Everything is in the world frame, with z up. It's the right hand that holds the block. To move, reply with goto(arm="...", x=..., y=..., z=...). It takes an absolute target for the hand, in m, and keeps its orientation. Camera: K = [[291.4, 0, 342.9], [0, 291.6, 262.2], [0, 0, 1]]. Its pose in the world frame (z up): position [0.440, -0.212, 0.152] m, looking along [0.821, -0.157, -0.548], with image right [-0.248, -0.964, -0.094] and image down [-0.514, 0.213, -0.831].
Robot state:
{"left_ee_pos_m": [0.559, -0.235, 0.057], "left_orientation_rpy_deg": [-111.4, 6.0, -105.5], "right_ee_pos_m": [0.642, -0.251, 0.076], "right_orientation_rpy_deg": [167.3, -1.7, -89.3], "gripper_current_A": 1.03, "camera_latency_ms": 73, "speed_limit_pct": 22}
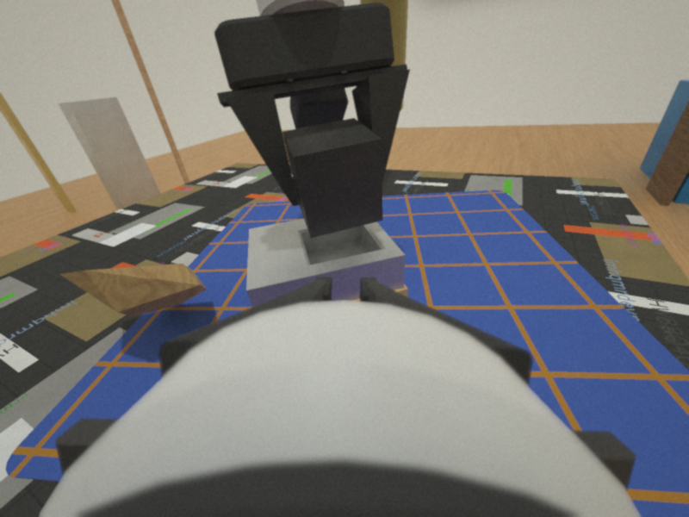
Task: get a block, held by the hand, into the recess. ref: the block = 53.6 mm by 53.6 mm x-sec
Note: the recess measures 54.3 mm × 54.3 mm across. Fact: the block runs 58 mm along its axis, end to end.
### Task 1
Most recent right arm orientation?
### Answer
[167.3, -1.7, -89.3]
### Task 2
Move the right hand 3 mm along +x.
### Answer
goto(arm="right", x=0.645, y=-0.251, z=0.076)
